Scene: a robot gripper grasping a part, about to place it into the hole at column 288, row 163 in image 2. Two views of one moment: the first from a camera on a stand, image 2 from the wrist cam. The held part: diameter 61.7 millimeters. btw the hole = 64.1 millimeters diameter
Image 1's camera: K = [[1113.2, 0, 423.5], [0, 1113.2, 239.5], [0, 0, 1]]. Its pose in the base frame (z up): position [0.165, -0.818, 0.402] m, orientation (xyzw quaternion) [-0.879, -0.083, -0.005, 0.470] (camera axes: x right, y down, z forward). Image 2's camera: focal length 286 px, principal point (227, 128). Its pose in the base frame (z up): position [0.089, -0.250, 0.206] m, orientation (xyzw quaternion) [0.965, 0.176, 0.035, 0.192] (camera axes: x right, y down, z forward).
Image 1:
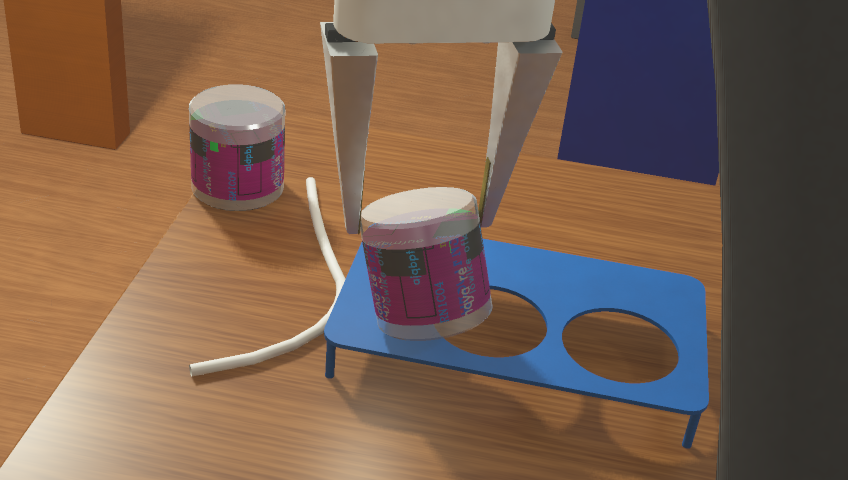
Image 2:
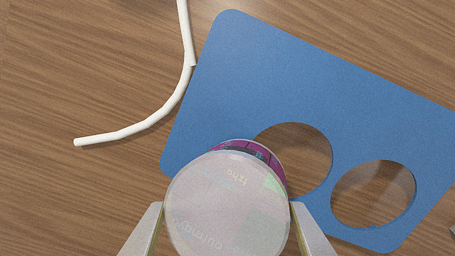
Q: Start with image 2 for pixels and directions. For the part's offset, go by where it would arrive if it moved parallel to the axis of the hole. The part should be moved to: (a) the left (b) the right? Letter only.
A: b
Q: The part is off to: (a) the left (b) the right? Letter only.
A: a
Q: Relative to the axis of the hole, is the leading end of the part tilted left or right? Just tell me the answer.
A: right
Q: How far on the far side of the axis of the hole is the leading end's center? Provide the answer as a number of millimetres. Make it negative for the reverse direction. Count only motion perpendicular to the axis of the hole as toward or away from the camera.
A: 0.3
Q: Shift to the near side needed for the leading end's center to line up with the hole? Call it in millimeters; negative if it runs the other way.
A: 0.3
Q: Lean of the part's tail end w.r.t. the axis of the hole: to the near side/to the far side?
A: near side
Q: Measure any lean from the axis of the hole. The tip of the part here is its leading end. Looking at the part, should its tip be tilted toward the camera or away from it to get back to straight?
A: toward
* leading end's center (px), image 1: (435, 317)
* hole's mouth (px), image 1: (489, 319)
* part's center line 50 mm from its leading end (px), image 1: (420, 229)
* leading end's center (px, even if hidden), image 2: (240, 182)
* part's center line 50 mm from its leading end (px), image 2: (228, 208)
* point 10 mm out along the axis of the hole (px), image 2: (290, 171)
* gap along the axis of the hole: 11.2 mm
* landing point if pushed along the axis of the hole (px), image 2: (240, 174)
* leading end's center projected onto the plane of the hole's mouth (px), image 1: (433, 333)
